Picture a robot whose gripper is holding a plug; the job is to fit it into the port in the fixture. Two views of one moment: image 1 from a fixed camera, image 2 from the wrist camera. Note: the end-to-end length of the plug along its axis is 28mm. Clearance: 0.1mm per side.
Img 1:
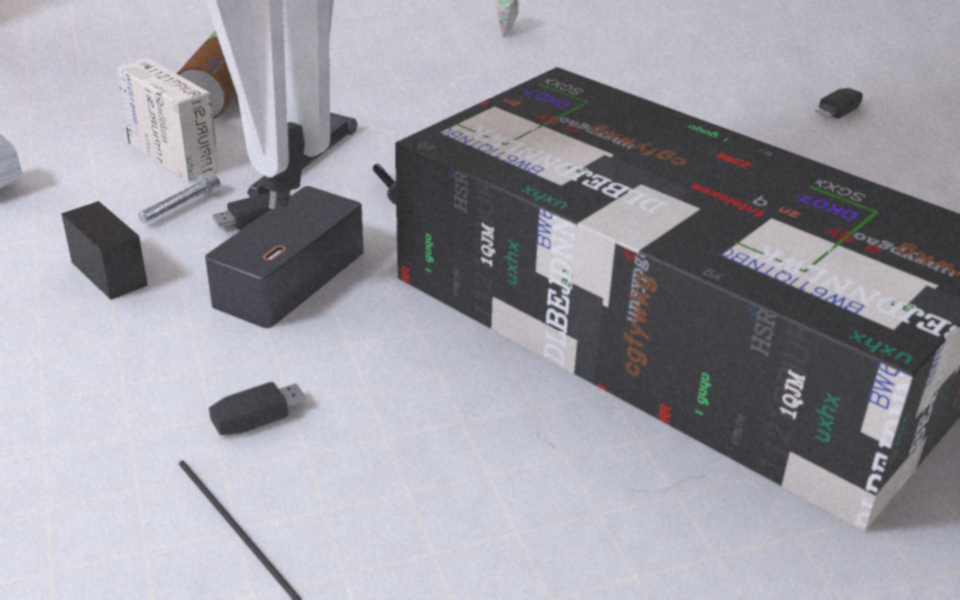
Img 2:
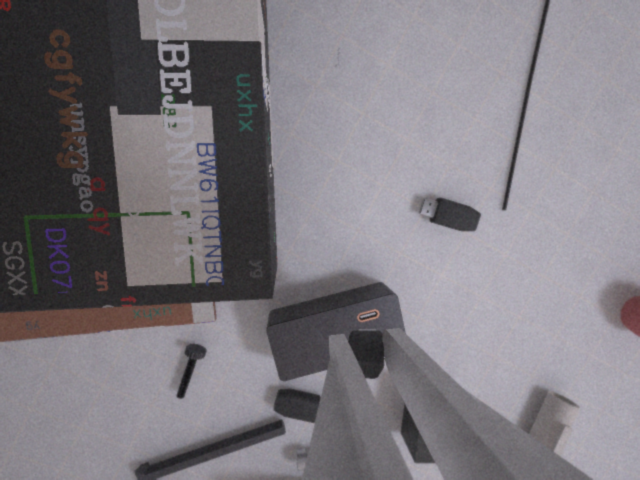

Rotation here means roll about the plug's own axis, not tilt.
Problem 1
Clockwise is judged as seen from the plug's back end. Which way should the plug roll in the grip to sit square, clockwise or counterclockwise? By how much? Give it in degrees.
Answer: 0°
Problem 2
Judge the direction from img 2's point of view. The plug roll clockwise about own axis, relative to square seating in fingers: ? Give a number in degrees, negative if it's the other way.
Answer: 0
